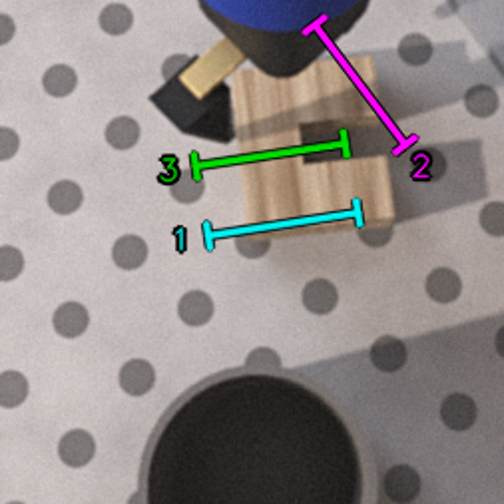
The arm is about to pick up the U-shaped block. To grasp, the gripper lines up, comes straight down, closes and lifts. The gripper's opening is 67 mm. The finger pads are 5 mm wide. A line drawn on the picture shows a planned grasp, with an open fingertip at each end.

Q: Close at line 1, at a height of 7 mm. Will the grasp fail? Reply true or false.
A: true
